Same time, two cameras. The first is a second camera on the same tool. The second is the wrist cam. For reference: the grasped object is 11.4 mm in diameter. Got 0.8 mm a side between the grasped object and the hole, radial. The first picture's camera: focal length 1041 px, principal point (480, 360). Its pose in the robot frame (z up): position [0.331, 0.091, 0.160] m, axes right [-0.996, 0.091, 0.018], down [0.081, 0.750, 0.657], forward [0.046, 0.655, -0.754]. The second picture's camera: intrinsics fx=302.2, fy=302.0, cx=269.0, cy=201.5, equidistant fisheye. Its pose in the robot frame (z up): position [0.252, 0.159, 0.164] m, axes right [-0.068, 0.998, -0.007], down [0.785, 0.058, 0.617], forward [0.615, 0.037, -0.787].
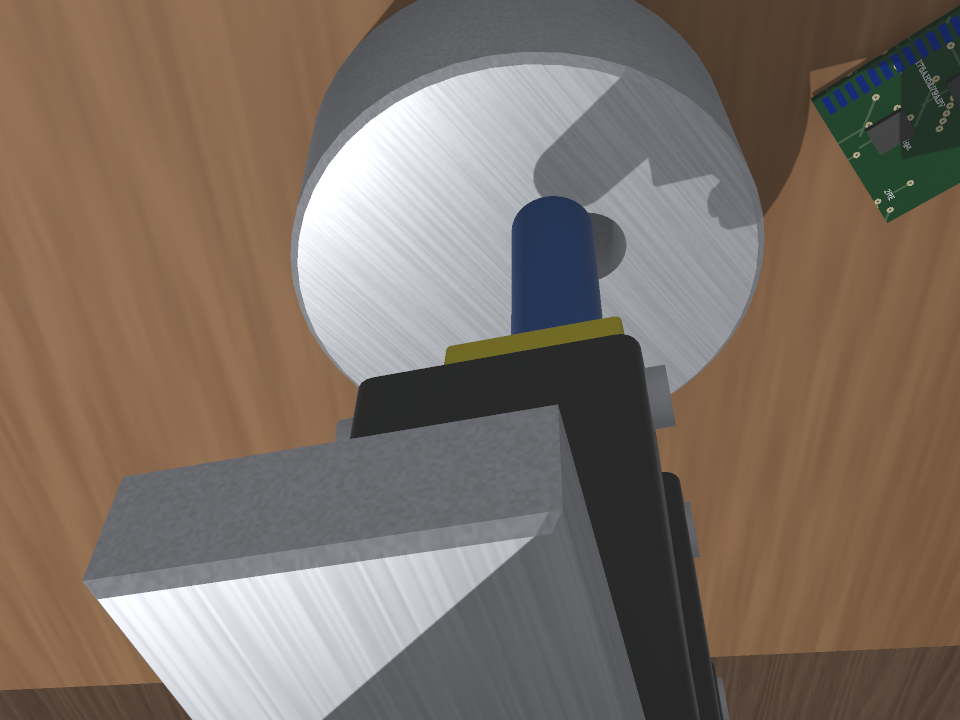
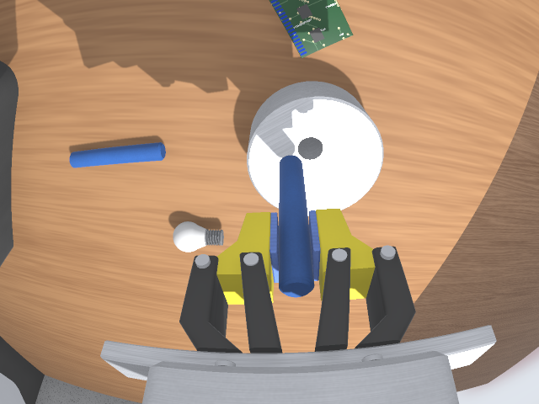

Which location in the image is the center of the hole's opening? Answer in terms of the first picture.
(583, 248)
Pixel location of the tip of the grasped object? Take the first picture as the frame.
(552, 225)
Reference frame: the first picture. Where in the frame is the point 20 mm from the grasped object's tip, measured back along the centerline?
(556, 313)
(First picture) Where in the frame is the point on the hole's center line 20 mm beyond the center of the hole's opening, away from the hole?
(597, 332)
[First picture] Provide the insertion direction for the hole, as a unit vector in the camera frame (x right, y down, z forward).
[-0.02, -0.66, 0.75]
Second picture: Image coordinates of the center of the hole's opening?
(310, 148)
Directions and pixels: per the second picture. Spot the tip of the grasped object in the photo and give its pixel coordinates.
(290, 163)
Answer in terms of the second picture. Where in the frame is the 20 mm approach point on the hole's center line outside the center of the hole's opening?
(315, 169)
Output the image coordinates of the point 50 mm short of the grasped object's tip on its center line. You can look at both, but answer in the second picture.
(294, 239)
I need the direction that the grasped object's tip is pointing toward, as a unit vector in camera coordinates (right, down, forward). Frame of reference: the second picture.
[0.03, -0.65, 0.76]
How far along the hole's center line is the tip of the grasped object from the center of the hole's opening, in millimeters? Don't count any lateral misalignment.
8 mm
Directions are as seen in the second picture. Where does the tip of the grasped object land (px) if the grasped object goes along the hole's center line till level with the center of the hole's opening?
(289, 155)
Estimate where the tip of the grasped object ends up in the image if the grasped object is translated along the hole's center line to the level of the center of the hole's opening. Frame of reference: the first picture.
(548, 195)
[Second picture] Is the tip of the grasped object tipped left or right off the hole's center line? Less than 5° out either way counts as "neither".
neither
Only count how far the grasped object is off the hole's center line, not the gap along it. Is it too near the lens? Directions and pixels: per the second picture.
No
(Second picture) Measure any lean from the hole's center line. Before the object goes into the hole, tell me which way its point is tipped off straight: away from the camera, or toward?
Toward
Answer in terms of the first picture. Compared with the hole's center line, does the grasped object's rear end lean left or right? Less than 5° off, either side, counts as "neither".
neither
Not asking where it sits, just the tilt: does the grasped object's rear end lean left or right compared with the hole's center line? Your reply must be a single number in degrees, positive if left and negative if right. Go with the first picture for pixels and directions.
2.3
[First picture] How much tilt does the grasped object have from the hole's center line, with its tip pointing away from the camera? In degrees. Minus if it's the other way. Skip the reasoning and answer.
1.1
